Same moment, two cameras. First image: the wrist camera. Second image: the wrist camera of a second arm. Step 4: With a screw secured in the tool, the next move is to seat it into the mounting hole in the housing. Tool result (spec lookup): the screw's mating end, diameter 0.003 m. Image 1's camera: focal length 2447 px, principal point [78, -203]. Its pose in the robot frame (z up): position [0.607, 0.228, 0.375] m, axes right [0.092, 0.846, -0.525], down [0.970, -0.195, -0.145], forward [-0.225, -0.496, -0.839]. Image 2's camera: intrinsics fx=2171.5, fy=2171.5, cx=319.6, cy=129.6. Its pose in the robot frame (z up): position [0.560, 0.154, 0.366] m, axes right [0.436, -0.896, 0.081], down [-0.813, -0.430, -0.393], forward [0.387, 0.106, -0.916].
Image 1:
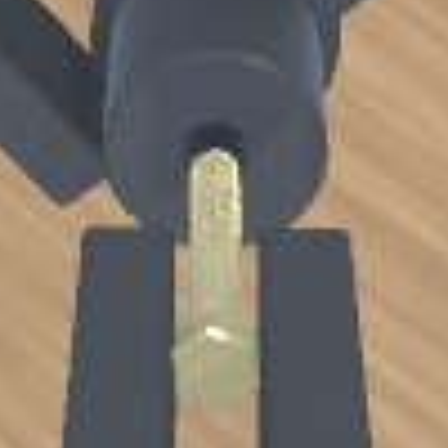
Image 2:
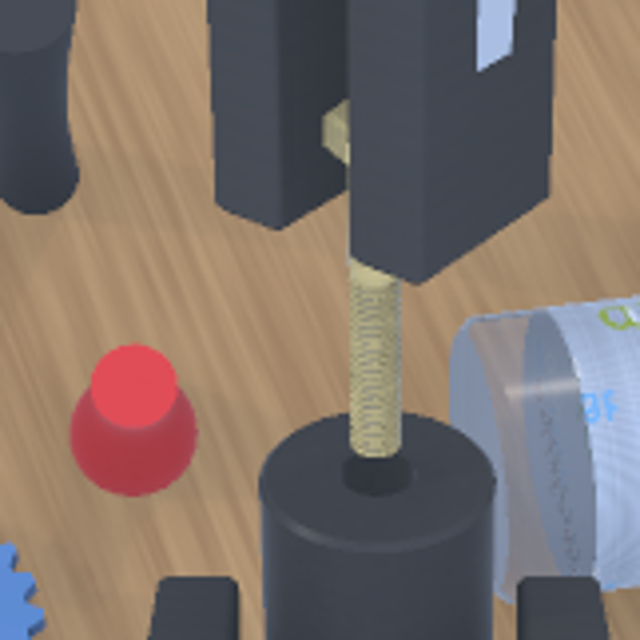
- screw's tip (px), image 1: [215, 170]
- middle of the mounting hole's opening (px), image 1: [215, 154]
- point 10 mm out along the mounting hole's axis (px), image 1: [215, 238]
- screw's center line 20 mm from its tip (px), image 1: [215, 356]
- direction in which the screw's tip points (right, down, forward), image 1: [0.05, -0.35, 0.94]
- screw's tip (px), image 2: [376, 444]
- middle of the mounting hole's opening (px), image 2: [377, 473]
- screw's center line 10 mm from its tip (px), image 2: [375, 296]
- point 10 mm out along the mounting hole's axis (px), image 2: [376, 328]
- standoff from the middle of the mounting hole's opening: 2.1 mm
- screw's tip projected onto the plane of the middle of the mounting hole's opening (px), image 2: [376, 473]
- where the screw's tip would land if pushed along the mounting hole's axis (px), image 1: [215, 154]
